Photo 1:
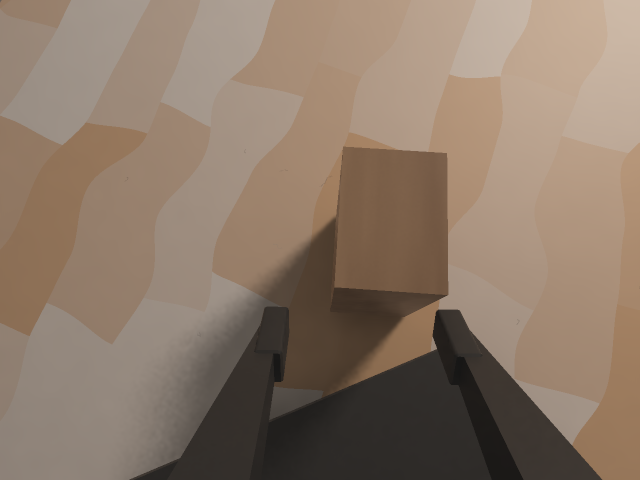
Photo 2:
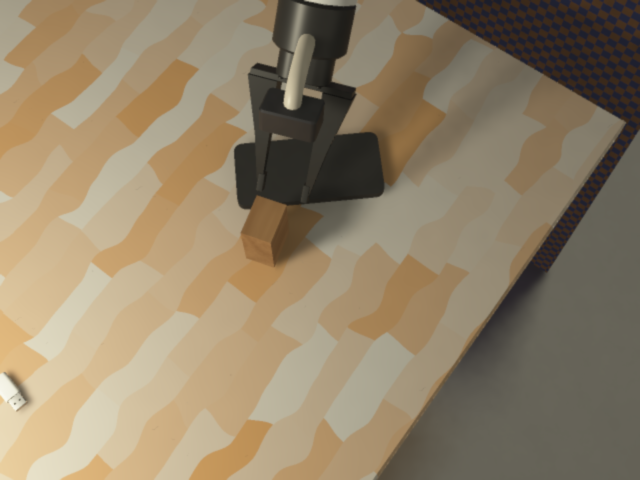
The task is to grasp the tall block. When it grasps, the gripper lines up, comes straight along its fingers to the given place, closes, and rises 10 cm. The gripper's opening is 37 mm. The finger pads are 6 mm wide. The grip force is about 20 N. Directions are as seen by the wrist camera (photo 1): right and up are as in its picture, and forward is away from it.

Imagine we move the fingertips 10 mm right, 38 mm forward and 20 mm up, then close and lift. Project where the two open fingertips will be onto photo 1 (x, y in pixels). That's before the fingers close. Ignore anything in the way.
[325, 242] and [433, 244]

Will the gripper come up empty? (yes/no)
no
